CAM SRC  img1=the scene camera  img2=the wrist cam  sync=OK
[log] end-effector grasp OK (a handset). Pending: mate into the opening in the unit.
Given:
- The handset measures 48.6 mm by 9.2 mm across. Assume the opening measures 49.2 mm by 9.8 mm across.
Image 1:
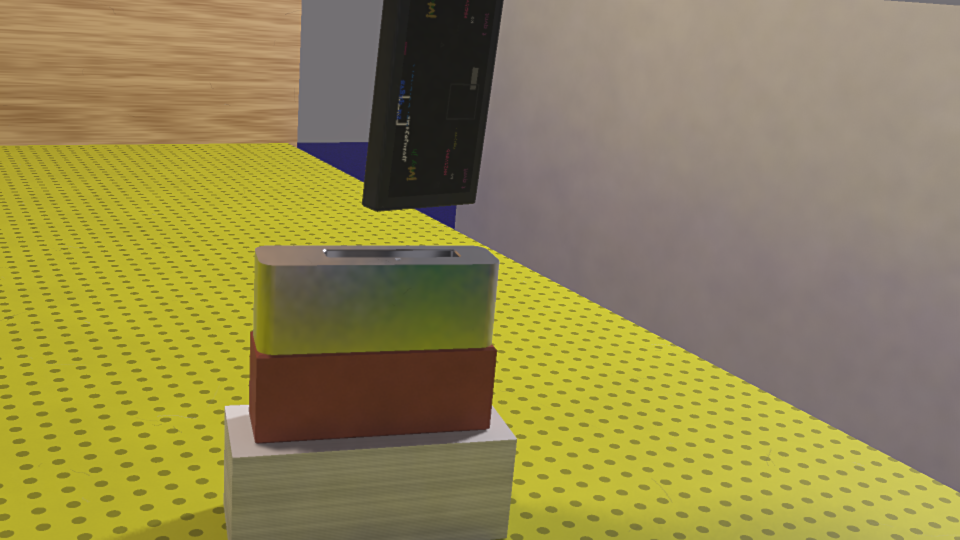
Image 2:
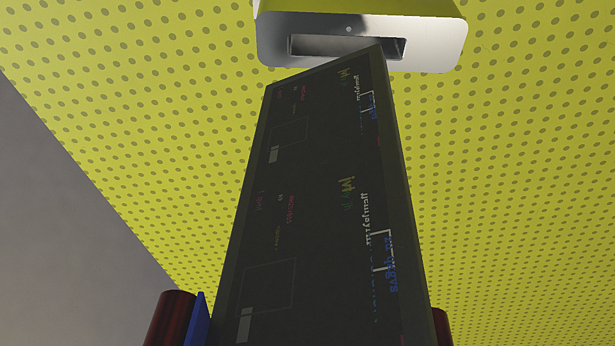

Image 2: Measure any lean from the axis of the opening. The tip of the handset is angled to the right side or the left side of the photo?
It is angled to the right side.
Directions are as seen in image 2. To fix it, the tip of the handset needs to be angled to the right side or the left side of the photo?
It needs to be angled to the left side.
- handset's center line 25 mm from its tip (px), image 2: (322, 110)
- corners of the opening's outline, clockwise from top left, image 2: (288, 34), (406, 38), (402, 60), (288, 55)
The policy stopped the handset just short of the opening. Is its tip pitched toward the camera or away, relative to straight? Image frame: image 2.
Its tip is pitched away from the camera.
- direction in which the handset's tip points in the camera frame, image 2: [0.05, -0.69, 0.72]
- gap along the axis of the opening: 17.7 mm
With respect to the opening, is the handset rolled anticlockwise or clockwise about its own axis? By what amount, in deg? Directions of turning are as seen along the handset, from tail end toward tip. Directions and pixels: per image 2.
26 degrees anticlockwise
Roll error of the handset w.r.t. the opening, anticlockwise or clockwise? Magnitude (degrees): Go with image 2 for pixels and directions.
26 degrees anticlockwise
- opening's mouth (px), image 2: (346, 47)
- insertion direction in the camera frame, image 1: [-0.08, 0.96, 0.28]
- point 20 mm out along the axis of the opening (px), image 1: (396, 199)
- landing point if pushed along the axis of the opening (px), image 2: (322, 52)
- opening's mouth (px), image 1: (392, 253)
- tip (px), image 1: (420, 204)
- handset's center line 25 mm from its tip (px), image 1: (428, 137)
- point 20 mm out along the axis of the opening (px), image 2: (349, 72)
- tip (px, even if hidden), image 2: (323, 74)
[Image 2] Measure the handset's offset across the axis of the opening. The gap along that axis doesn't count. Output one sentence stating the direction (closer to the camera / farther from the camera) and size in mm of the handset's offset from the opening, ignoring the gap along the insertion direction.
The handset is 0.9 mm farther from the camera.
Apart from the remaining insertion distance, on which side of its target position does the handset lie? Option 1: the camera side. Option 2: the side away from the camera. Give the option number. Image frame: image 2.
2
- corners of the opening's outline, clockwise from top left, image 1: (323, 249), (453, 249), (461, 256), (327, 257)
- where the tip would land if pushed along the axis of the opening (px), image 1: (417, 251)
